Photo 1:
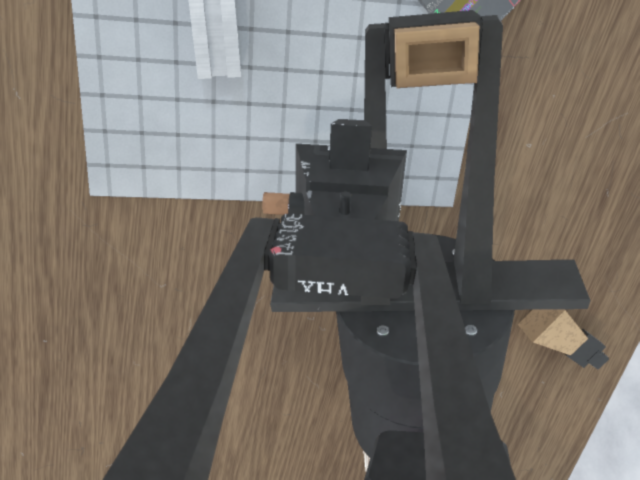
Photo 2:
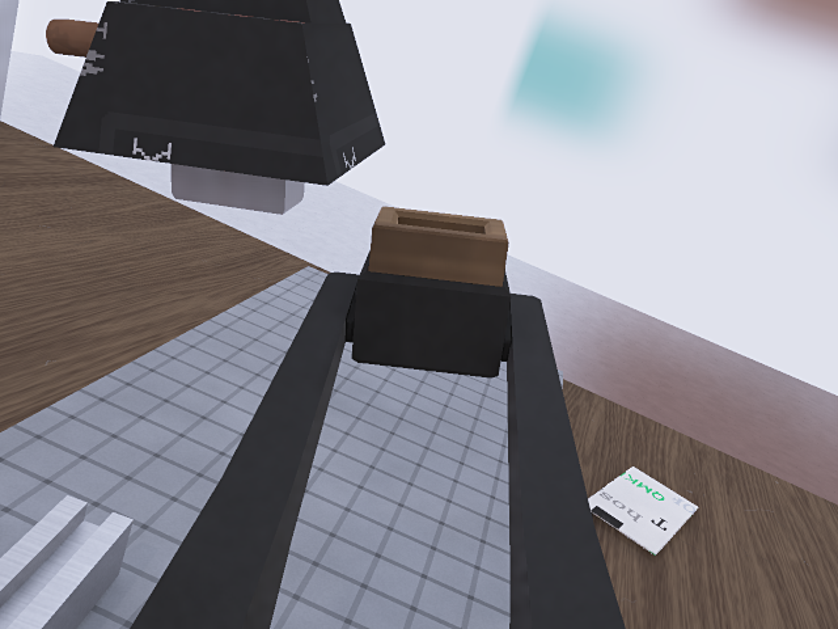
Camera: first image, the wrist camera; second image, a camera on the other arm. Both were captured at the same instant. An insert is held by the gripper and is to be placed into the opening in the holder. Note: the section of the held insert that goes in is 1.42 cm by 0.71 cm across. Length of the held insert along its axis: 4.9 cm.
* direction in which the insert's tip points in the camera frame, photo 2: [-0.10, 0.92, 0.39]
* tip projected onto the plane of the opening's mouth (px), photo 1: (350, 172)
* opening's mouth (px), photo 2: (441, 222)
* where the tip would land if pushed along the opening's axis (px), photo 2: (238, 257)
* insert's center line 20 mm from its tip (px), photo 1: (345, 214)
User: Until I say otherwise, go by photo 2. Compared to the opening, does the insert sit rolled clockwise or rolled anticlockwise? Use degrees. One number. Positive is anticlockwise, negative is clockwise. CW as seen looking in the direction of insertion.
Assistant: -7
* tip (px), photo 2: (239, 200)
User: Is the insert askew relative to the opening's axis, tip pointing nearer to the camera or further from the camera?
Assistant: further
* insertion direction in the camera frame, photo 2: [-0.10, 0.93, 0.36]
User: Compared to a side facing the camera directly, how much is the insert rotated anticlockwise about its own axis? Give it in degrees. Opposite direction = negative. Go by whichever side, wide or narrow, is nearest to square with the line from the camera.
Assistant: -23
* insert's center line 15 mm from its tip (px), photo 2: (239, 73)
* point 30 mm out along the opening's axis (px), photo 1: (449, 83)
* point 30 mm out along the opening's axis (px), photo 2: (464, 31)
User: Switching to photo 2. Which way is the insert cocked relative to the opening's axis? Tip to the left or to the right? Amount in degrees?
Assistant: 0 degrees
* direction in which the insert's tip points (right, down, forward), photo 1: [0.10, -0.51, 0.86]
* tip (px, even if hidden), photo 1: (349, 182)
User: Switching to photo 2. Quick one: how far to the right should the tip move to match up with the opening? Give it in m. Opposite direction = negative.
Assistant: 0.029
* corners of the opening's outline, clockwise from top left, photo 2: (399, 211), (485, 221), (486, 233), (395, 222)
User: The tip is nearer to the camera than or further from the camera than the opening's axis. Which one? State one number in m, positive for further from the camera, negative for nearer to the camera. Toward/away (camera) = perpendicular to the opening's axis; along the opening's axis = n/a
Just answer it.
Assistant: -0.029
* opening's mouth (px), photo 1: (436, 58)
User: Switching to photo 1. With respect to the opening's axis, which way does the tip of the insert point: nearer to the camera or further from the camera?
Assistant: nearer
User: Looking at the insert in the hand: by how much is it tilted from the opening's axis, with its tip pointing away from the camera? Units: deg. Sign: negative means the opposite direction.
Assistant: -2
